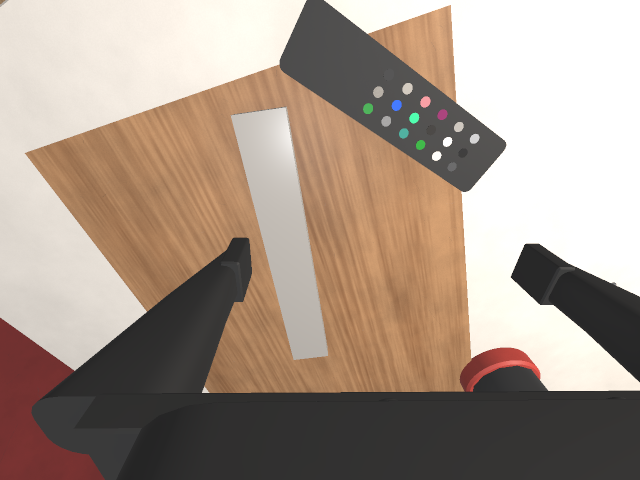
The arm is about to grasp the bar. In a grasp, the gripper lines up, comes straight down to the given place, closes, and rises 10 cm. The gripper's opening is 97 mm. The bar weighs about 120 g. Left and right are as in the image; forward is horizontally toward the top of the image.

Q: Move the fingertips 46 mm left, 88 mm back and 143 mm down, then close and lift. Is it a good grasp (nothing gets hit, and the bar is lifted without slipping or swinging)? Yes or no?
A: Yes

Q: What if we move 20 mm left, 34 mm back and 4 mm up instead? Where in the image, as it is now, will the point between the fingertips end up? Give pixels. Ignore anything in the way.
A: (331, 335)

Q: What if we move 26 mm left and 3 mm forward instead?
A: (313, 253)

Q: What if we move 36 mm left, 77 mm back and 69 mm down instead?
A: (300, 300)

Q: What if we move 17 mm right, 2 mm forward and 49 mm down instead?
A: (398, 203)

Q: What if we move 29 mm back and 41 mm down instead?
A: (362, 264)

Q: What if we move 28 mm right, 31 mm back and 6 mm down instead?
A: (438, 311)

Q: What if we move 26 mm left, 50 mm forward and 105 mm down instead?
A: (311, 97)
